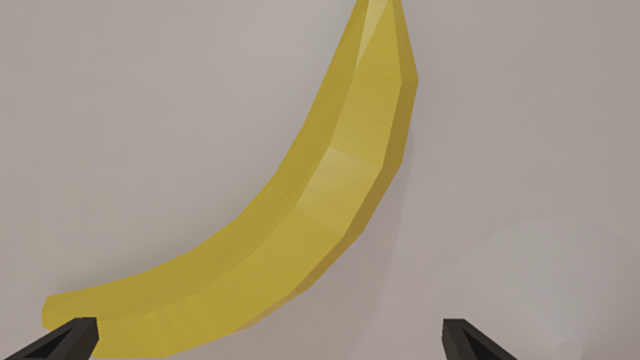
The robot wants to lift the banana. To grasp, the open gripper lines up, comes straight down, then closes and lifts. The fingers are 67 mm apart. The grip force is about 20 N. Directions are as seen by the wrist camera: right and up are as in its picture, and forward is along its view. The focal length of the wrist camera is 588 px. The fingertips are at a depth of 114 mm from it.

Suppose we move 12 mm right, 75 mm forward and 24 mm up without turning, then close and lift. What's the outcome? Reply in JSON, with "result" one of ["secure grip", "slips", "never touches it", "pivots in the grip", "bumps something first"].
{"result": "secure grip"}

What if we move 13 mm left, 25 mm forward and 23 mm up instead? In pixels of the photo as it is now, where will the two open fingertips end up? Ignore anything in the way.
[83, 204] and [366, 204]

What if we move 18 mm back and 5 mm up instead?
[55, 327] and [465, 328]

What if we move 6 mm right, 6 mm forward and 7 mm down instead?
[137, 356] and [464, 357]

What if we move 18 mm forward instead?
[127, 308] and [425, 309]
